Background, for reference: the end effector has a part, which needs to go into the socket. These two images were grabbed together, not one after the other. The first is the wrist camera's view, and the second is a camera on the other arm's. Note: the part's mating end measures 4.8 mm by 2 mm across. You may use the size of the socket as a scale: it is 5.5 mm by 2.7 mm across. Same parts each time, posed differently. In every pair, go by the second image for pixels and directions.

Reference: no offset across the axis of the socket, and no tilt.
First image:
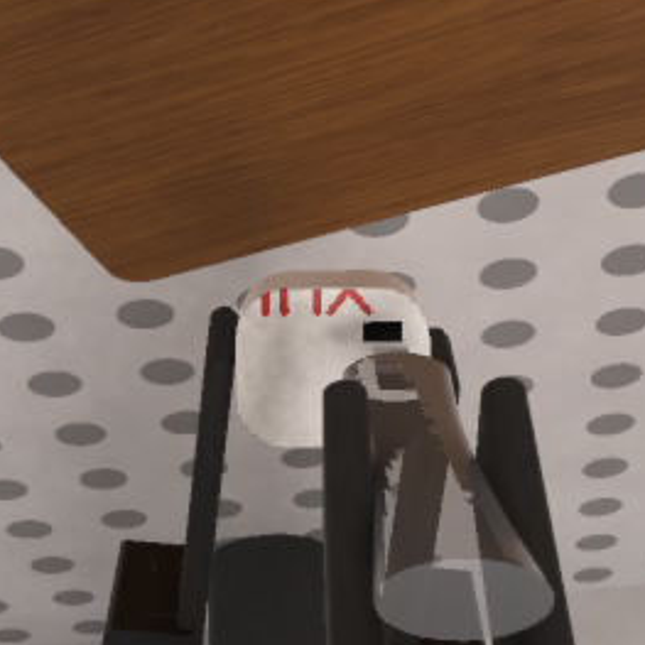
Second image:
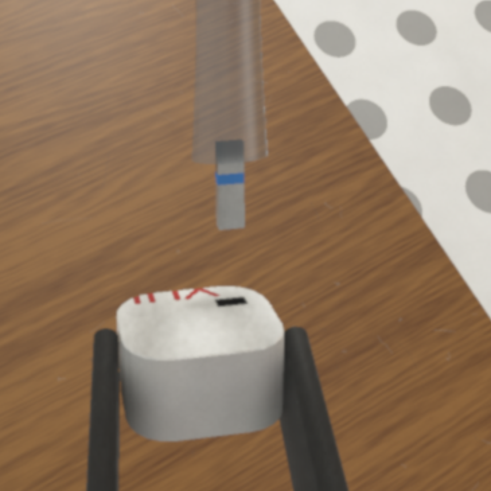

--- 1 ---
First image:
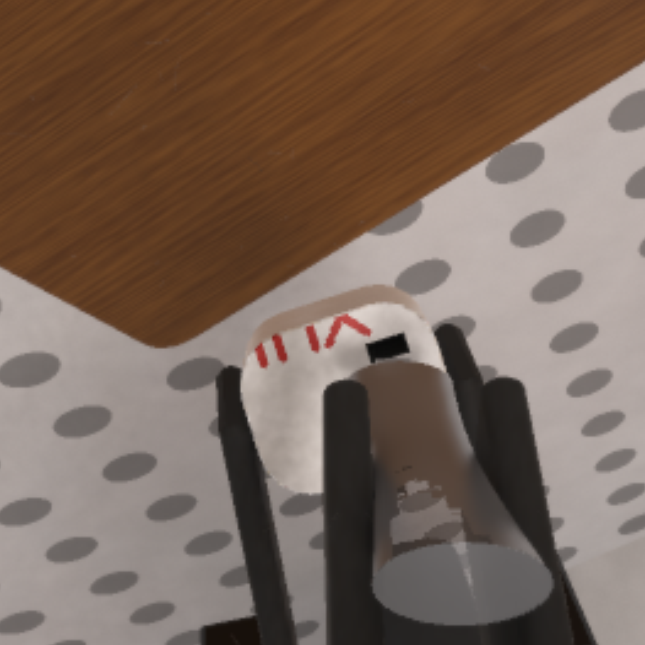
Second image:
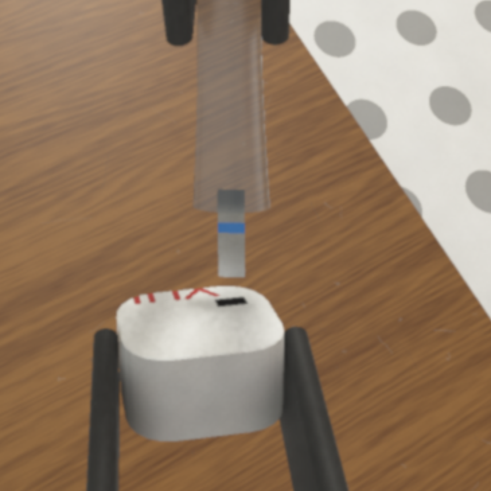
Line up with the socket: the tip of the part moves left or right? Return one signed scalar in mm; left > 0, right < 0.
0.2

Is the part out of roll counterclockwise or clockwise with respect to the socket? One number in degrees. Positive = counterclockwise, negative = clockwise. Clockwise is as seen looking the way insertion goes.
-17

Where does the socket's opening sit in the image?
(231, 301)

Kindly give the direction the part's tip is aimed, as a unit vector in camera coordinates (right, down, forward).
[0.04, 0.97, 0.24]

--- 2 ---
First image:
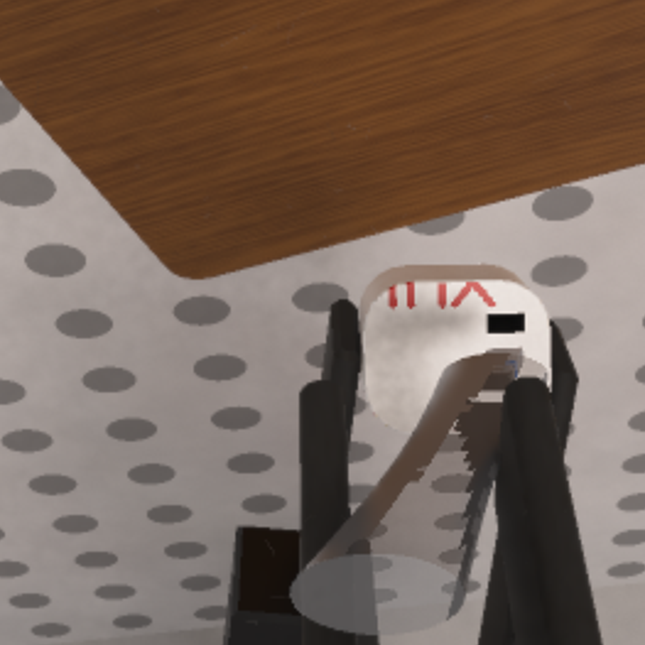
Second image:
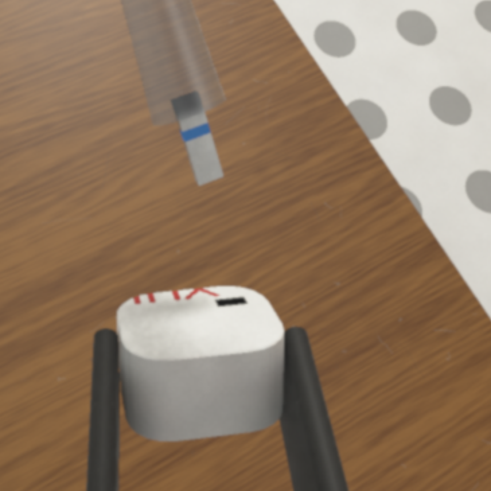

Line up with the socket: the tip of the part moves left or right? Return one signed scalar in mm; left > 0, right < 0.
-3.6

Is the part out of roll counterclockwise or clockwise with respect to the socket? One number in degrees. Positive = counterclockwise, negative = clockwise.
5

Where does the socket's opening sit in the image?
(231, 301)

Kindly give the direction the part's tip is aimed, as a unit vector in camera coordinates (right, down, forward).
[0.30, 0.91, 0.29]

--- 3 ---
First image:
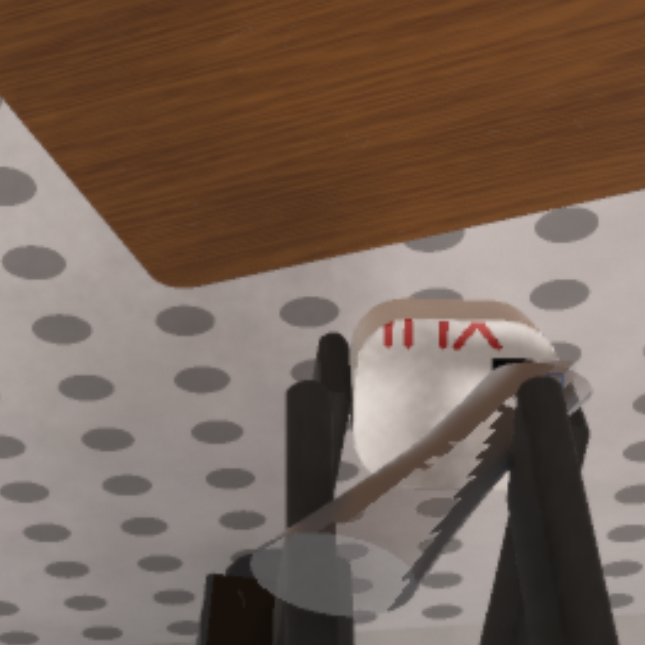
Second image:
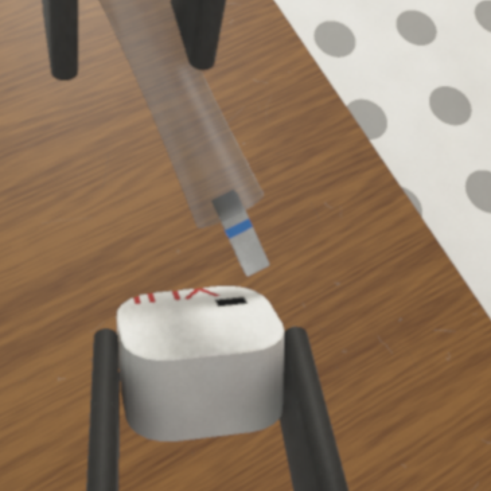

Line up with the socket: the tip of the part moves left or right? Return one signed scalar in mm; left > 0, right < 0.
4.9

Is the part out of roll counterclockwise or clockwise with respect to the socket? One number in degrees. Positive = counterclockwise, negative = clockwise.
2

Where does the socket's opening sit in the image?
(231, 301)

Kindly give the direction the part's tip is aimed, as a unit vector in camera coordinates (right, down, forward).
[0.42, 0.87, 0.28]
